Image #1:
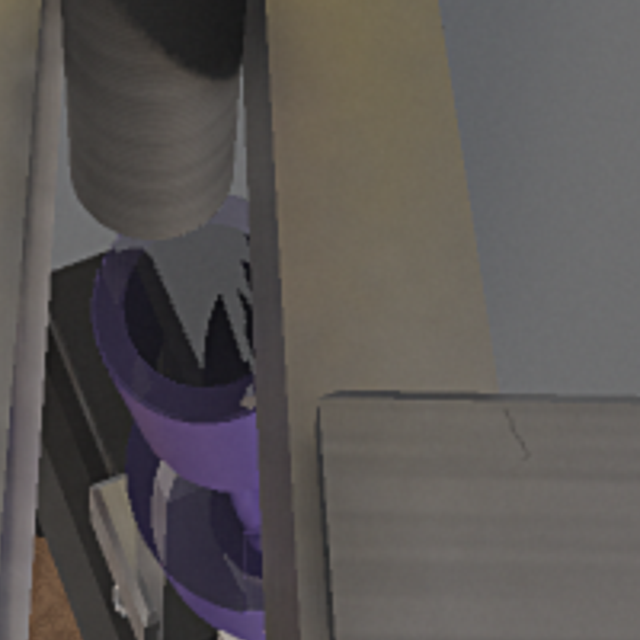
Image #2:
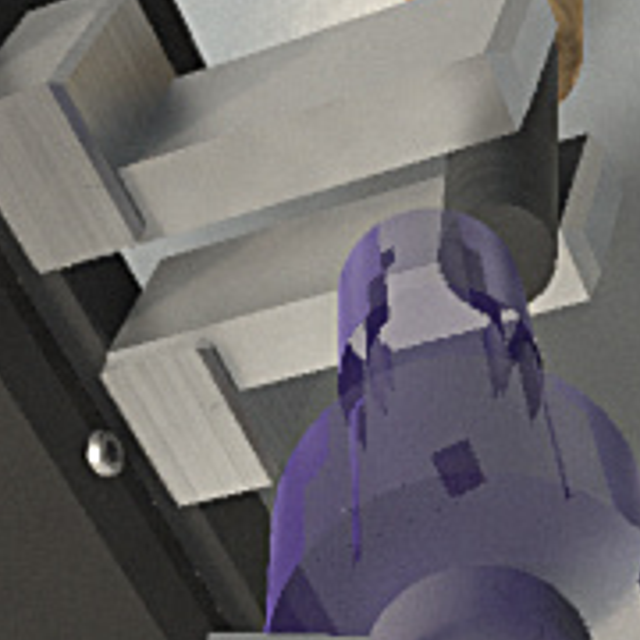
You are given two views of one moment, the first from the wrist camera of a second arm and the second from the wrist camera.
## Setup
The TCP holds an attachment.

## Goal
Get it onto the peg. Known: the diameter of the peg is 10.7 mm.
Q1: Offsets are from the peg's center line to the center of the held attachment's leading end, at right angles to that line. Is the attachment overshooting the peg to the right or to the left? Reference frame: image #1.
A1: right
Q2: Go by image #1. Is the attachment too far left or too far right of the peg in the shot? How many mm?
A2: Right, 3.9 mm
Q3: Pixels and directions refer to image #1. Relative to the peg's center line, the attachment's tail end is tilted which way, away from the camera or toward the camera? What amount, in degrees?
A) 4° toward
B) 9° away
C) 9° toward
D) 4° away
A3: B
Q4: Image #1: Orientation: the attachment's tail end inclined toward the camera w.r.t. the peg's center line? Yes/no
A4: no
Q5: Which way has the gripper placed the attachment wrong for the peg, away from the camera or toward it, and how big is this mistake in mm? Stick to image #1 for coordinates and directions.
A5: Toward the camera, 4.4 mm.
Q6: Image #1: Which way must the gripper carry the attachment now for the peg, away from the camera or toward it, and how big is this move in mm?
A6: Away from the camera, 4.4 mm.
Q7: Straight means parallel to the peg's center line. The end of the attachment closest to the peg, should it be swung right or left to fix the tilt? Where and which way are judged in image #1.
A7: It should be swung right.
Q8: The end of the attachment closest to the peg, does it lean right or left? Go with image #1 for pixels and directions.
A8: It leans left.
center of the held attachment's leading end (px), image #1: [205, 303]
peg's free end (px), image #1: [151, 165]
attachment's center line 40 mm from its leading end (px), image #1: [254, 443]
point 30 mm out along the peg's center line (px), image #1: [149, 361]
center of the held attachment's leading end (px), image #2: [429, 297]
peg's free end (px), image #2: [497, 258]
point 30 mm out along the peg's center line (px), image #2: [489, 440]
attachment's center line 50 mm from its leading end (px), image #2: [462, 546]
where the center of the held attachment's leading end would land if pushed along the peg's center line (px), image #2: [435, 240]
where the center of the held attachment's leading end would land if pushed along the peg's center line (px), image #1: [209, 228]
